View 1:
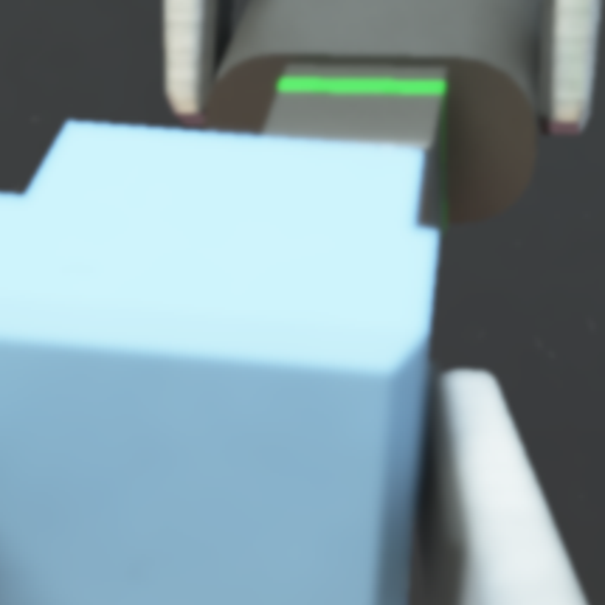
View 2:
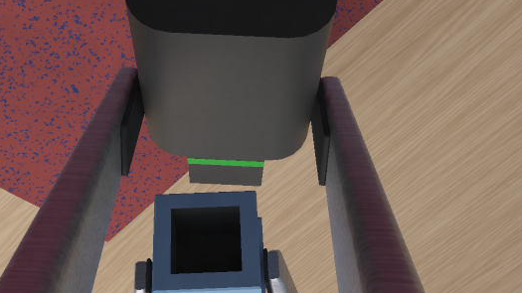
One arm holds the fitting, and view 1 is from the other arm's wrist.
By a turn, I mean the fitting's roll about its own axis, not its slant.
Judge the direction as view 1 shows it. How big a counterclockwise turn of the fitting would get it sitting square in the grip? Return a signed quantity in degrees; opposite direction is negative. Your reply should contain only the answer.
0
